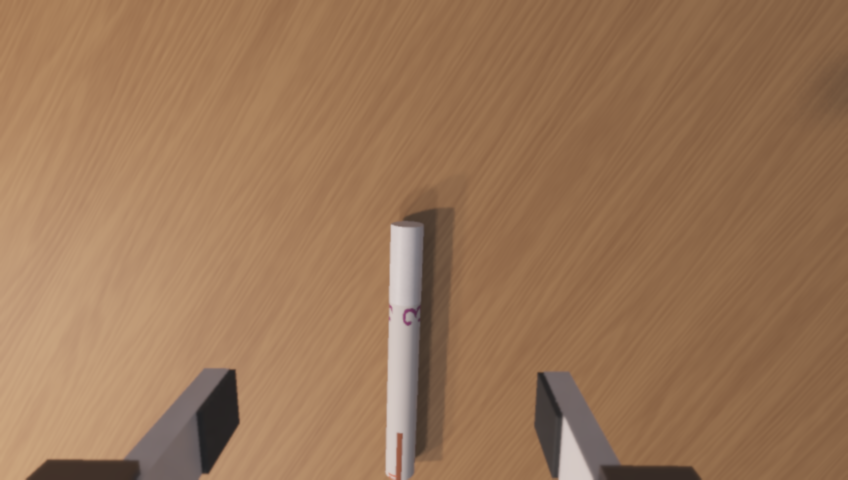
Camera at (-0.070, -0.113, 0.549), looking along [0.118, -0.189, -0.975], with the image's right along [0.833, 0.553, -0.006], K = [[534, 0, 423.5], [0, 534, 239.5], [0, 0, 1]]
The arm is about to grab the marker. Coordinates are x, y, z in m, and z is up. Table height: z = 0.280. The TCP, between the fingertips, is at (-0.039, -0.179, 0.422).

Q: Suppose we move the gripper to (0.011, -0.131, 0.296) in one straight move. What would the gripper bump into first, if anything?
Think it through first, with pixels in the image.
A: Path of the gripper's tip: (386, 397) to (545, 242)
Height above the table: 0.142 m to 0.016 m
Nothing is in the way.
Answer: Nothing
